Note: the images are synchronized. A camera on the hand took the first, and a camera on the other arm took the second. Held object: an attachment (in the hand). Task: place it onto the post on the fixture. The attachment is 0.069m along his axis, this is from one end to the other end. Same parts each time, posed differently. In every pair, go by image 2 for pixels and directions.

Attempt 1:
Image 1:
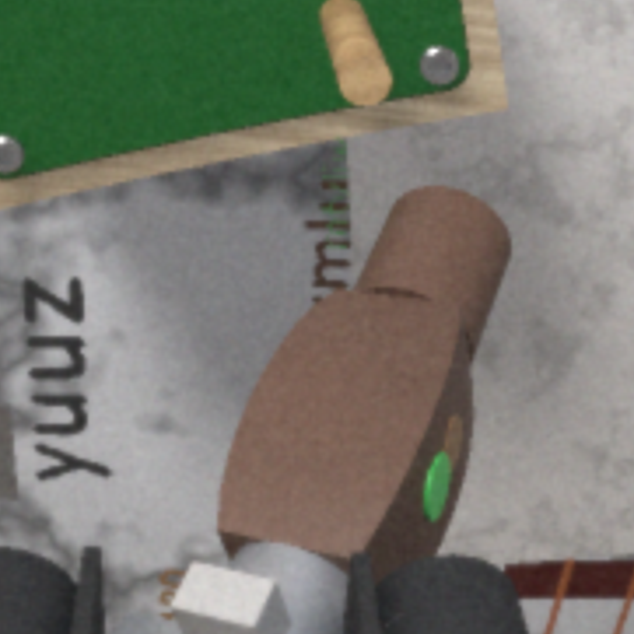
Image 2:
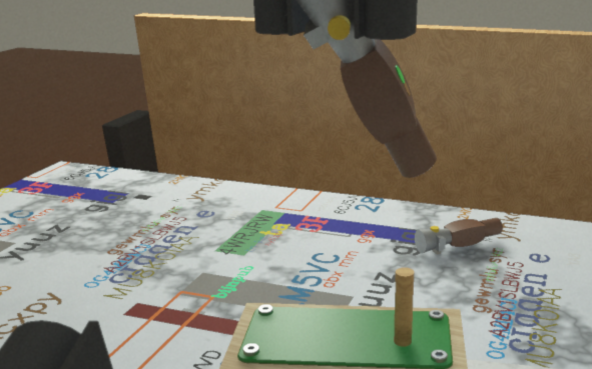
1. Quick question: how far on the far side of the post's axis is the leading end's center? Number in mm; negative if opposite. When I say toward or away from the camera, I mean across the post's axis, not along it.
-2.6
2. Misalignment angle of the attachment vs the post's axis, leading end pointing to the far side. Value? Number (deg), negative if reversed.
13
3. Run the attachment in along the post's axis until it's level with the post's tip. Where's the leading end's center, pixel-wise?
(414, 275)
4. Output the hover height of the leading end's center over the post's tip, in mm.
43.7 mm

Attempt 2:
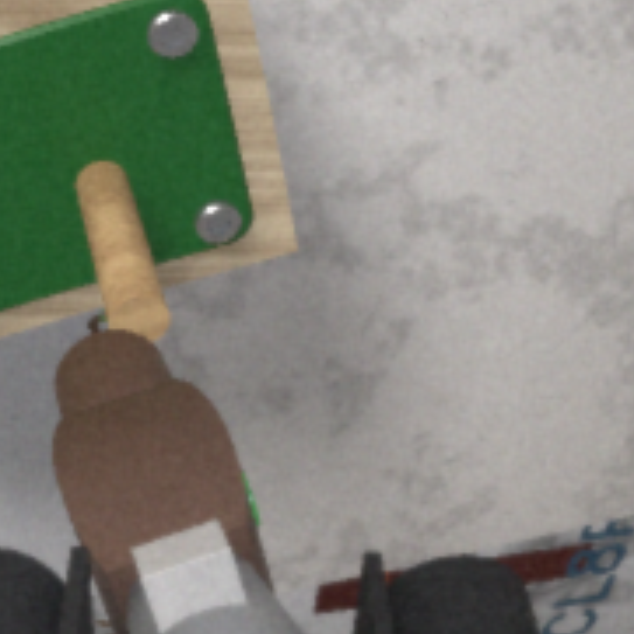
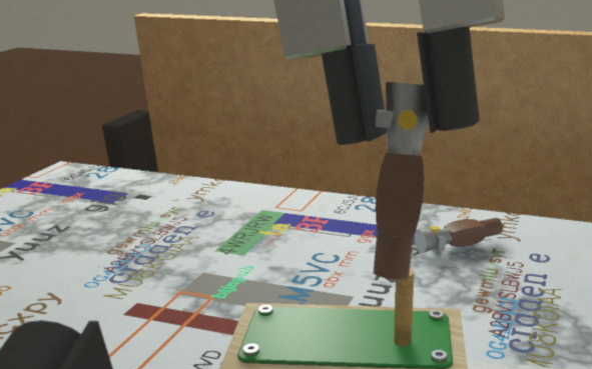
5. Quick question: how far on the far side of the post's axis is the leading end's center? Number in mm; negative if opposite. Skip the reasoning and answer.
-6.0
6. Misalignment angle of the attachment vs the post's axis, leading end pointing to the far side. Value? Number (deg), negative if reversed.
-14
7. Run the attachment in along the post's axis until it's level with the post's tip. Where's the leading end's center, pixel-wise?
(390, 278)
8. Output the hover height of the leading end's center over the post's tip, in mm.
1.8 mm

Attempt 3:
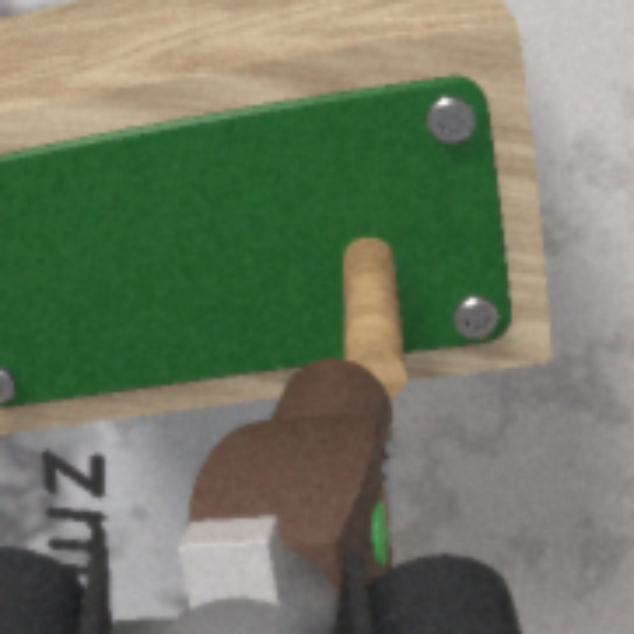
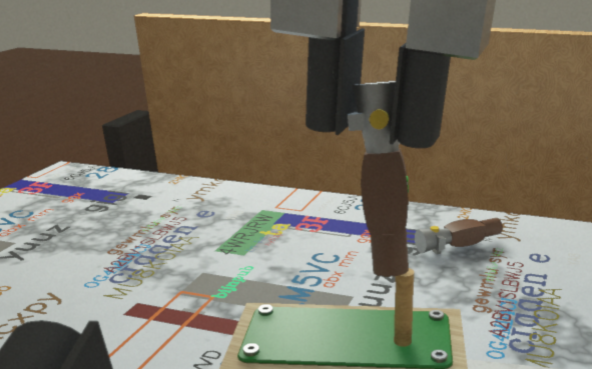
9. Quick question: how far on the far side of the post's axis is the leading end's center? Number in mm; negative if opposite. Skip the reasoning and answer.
-3.2
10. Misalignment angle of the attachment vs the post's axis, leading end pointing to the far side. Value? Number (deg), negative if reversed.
-12
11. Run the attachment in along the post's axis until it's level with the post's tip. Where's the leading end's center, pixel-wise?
(390, 275)
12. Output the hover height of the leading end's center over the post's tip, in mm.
1.6 mm

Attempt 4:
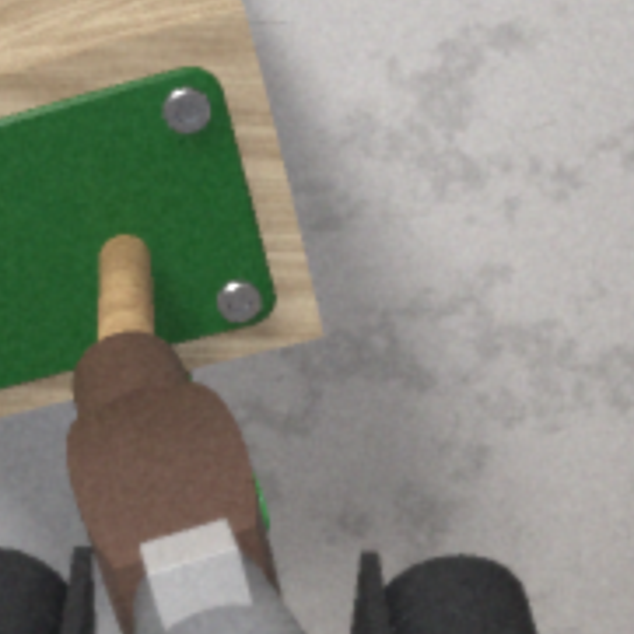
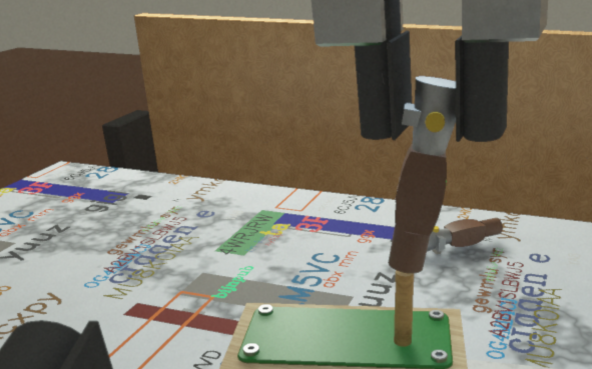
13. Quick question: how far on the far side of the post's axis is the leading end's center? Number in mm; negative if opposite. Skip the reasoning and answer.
-0.2
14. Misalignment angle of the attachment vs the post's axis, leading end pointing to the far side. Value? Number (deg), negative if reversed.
-4
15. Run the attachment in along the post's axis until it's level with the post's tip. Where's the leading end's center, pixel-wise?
(405, 272)
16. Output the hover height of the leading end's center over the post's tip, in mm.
2.5 mm
